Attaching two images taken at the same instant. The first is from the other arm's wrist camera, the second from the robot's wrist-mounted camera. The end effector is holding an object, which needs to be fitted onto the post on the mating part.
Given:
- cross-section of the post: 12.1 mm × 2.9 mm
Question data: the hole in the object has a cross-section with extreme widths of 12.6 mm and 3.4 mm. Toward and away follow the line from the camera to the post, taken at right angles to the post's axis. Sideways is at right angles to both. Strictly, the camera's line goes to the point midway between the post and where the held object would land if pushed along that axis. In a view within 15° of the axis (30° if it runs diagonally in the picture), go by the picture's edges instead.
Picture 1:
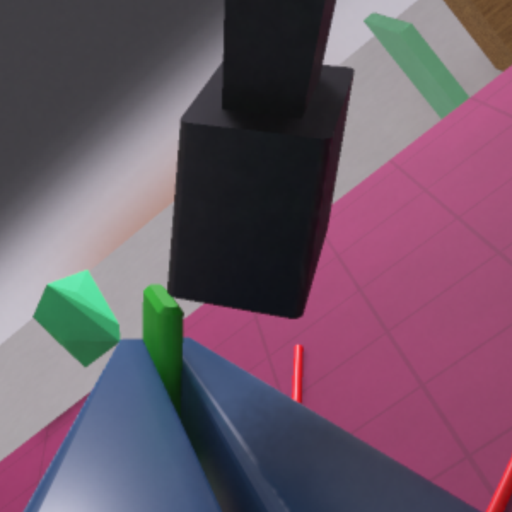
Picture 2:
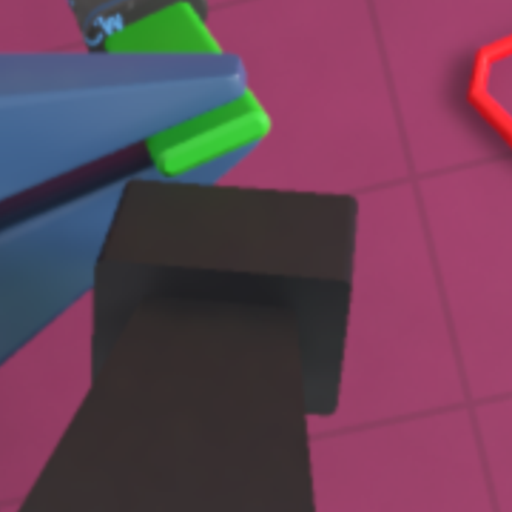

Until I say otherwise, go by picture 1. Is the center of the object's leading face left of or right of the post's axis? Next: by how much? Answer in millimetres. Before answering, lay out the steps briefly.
Leading end at [251, 260], post at [162, 294]
Gap along the axis ≈ 4.3 mm
Pushed straight on, it lands at [249, 297]
Its miss has a component of 87.1 px right
Scale that way ≈ 8.99 px/mm
Offset = 87.1 / 8.99 = 9.7 mm
Answer: 9.7 mm right
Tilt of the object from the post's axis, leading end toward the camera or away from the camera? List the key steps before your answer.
If it were straight, the object would be seen about 78° from end-on
It's seen about 63° from end-on
Its back end leans 78 - 63 = 15° toward the camera, so its leading end points away from the camera
Answer: away
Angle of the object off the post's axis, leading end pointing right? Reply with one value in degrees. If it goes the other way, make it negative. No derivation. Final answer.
-3
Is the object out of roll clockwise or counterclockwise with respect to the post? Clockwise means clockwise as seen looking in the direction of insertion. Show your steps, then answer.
Across its leading end, its midline runs from [189, 250] to [316, 270]
Matched to the post, that would run from [189, 262] to [313, 258]
So it's rolled about 24° clockwise
Answer: clockwise
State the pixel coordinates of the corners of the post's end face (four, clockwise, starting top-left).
[148, 284], [160, 283], [178, 306], [165, 306]
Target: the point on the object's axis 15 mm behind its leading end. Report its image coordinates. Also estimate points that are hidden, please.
[268, 131]
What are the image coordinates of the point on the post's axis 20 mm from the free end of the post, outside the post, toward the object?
[167, 116]
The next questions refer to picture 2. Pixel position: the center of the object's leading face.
[235, 250]
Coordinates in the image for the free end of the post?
[213, 146]
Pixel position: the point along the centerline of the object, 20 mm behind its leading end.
[215, 343]
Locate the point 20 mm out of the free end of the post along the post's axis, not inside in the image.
[248, 209]
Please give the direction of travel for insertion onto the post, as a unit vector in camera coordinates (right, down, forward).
[-0.02, -0.46, 0.89]
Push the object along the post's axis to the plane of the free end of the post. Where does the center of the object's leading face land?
[228, 236]
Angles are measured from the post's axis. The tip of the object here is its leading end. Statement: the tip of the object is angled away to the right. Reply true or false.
true
